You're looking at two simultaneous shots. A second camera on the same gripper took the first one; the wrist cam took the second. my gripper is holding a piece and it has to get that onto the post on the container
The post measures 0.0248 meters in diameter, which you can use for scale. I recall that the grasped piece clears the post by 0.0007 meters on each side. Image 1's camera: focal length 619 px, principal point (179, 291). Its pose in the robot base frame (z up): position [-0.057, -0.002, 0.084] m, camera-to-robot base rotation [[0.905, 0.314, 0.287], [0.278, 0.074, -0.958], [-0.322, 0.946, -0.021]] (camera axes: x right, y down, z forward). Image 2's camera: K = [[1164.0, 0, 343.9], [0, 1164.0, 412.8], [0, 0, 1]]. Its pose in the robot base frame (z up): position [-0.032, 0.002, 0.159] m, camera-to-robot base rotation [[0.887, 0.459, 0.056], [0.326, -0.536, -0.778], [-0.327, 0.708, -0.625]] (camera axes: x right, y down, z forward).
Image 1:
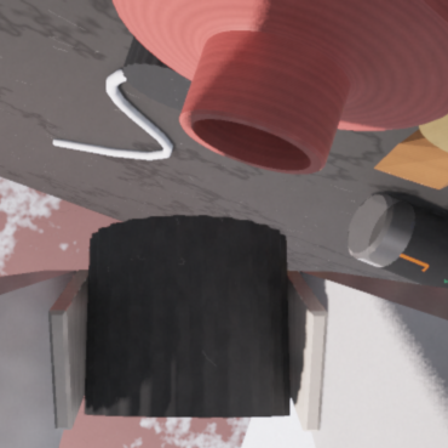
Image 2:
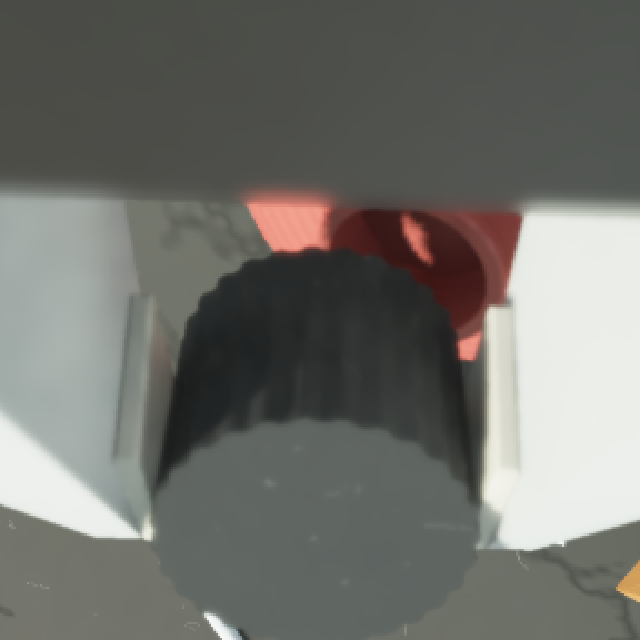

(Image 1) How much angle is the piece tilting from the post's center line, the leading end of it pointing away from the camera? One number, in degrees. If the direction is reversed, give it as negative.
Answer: +9
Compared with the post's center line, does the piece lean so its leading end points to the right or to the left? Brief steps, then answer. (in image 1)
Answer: Leading end at (187, 242)
20 mm back along its center line: (187, 367)
If it were straight, that would be at (148, 360)
The difference has a component of 39.3 px to the right
At about 6.29 px/mm, that's 39.3 / 6.29 = 6.2 mm
Its back end leans asin(6.2 / 20) = 18° that way, so its leading end points to the left
Answer: Left
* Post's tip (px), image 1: (250, 146)
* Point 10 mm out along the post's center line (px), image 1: (230, 204)
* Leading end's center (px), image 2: (320, 363)
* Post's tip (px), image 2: (406, 273)
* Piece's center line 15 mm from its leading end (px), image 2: (317, 454)
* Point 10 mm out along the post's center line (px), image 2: (381, 327)
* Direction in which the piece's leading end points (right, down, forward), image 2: [0.00, -0.66, 0.75]
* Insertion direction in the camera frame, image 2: [0.33, -0.71, 0.63]
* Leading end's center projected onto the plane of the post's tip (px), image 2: (370, 263)
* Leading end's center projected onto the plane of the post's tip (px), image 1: (223, 137)
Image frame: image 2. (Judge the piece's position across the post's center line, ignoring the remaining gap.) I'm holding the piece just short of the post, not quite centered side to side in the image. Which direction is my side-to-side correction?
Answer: Rightward.
